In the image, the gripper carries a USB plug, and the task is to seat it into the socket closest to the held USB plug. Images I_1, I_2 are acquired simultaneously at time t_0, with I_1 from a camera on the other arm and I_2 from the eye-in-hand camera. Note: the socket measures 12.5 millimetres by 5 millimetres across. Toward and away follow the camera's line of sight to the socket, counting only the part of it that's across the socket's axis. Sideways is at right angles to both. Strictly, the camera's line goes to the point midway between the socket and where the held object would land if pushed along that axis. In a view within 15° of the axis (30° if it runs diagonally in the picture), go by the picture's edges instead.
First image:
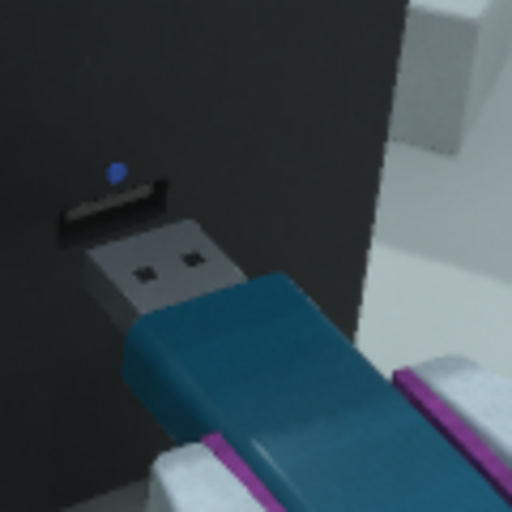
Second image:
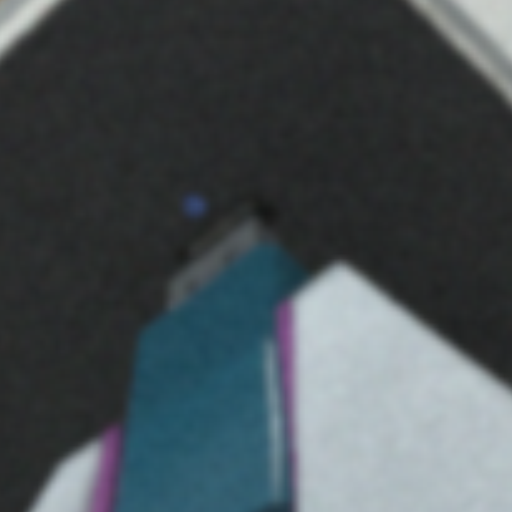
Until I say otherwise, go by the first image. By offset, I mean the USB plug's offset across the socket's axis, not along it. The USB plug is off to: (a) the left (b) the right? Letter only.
a
